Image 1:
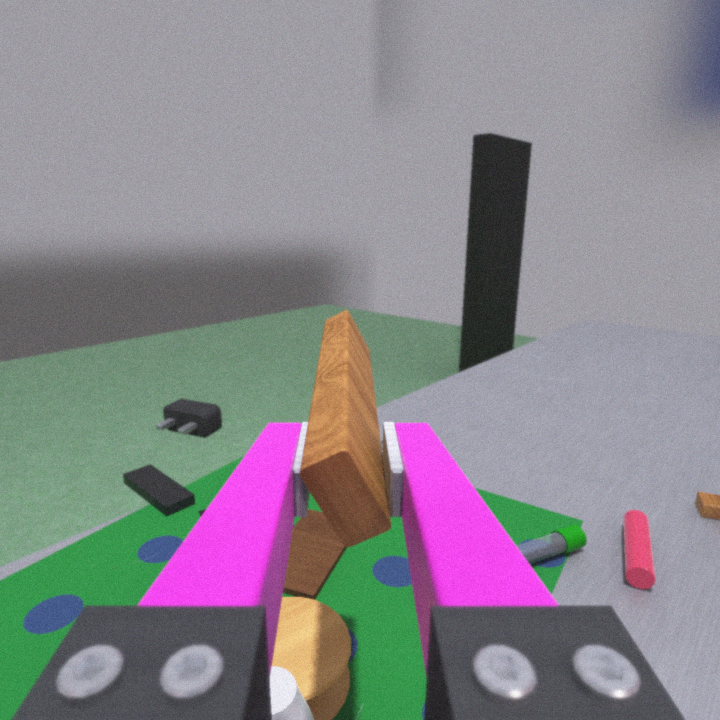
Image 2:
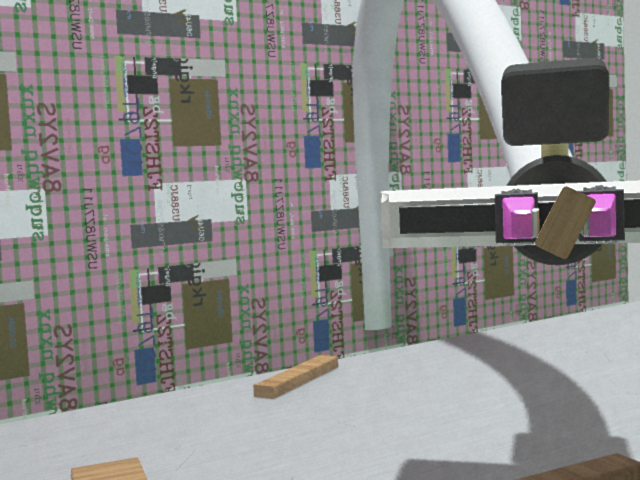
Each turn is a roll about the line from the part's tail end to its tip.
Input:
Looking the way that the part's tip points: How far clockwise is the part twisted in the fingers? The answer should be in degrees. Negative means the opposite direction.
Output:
-28
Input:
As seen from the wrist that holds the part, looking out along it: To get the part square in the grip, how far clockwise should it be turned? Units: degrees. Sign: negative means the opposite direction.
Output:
28
